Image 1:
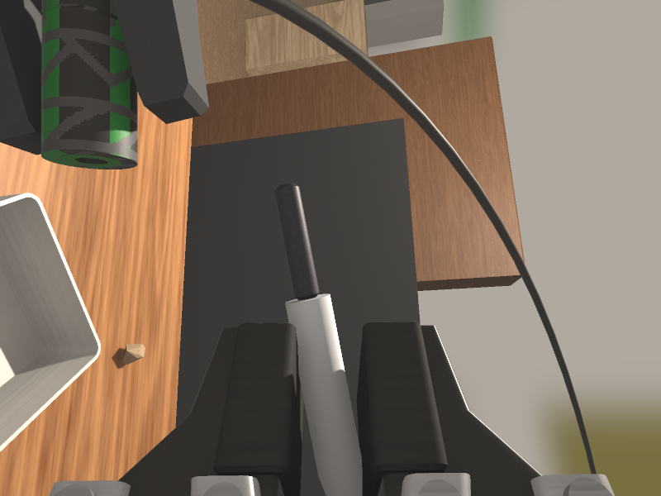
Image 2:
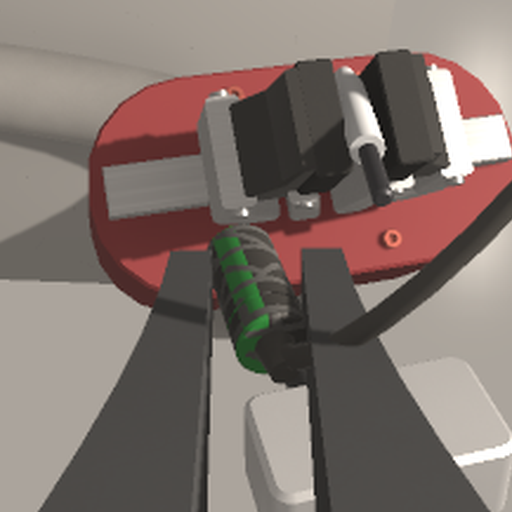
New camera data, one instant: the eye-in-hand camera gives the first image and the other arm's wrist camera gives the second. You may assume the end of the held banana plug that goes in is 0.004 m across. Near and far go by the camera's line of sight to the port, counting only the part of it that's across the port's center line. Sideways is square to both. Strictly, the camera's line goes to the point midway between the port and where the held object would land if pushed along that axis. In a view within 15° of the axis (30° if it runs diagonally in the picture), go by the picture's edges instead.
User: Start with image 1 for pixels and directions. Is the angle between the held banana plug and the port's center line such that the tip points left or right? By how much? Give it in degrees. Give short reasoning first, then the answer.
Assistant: Tip at (285, 185)
30 mm back along its center line: (322, 374)
If it were straight, that would be at (287, 378)
The difference has a component of 32.4 px right
At about 6.27 px/mm, that's 32.4 / 6.27 = 5.2 mm
Its rear end leans asin(5.2 / 30) = 10° that way, so its tip points left
So: Left, 10°
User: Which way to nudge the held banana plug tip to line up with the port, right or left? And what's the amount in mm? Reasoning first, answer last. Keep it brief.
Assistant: Tip at (285, 185), port at (91, 161)
Gap along the axis ≈ 3.1 mm
Pushed straight in, it lands at (285, 165)
Its miss has a component of 194.1 px right
Scale that way ≈ 6.96 px/mm
Offset = 194.1 / 6.96 = 27.9 mm
So: Left, 27.9 mm
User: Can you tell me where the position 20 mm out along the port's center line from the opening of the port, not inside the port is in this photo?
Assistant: (91, 298)
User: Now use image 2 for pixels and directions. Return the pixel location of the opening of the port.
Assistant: (239, 253)
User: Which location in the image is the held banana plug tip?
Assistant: (383, 199)
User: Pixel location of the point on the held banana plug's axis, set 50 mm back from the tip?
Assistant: (345, 79)
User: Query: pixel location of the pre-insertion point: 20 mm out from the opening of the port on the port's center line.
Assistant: (216, 193)
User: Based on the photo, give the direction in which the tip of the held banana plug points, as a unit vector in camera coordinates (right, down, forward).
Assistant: [0.08, 0.49, -0.87]
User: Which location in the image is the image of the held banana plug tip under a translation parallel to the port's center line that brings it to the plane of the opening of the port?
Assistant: (389, 208)
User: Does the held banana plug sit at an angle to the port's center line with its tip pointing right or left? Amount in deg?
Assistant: Left, 10°
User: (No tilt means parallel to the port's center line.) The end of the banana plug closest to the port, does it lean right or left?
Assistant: It leans left.
